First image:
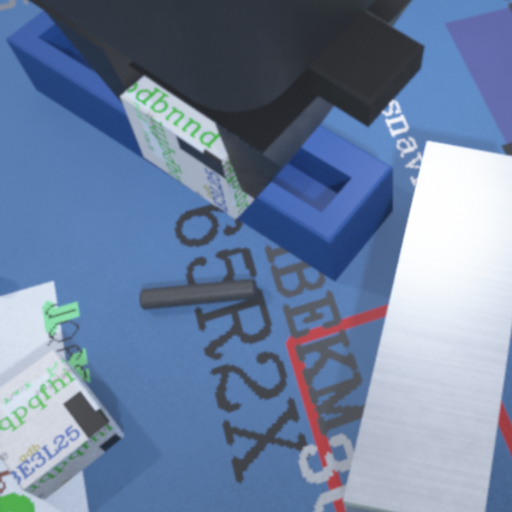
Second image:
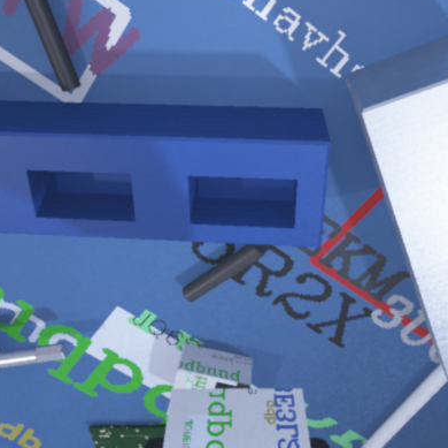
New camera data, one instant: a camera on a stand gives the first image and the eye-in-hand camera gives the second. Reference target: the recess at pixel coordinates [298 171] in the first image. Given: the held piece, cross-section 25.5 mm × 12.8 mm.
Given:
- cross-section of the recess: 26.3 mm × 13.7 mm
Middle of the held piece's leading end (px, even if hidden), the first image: (209, 168)
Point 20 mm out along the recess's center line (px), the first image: (290, 128)
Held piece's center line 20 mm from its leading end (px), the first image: (195, 116)
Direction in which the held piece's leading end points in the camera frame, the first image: [-0.11, 0.47, 0.87]
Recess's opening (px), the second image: (242, 202)
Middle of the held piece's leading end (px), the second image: (236, 408)
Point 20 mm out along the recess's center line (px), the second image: (235, 250)
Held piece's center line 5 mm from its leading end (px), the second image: (236, 431)
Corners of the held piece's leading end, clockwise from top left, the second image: (175, 388), (298, 388), (295, 428), (178, 428)
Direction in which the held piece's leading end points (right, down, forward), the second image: [0.00, -0.44, 0.90]
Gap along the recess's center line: 36.1 mm
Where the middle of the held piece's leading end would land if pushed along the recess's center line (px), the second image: (247, 291)
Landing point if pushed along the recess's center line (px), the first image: (237, 246)
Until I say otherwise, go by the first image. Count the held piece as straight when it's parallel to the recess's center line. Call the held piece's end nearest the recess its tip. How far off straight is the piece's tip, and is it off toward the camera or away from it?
4°, away from the camera
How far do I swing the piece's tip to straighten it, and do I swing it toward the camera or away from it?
4°, toward the camera
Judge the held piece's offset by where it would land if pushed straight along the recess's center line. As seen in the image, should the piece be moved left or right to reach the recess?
Right
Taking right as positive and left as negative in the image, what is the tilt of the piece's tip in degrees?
-3°
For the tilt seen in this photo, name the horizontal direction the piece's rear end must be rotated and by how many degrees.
Left, 3°
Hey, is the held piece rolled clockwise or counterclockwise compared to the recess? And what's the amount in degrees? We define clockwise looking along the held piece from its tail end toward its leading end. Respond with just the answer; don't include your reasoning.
0 degrees
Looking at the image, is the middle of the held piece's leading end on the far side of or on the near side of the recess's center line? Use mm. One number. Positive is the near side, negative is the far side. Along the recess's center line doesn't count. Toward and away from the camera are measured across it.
18.1
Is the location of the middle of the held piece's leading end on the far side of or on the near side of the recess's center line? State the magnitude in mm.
Near side, 18.1 mm
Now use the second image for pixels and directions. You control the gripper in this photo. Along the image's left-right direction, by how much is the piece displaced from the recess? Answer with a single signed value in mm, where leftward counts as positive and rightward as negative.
-3.9 mm
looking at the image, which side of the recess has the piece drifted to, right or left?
right
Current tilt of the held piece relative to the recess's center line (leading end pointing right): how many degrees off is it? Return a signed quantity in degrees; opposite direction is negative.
-5
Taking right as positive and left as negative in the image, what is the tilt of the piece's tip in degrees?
-5°
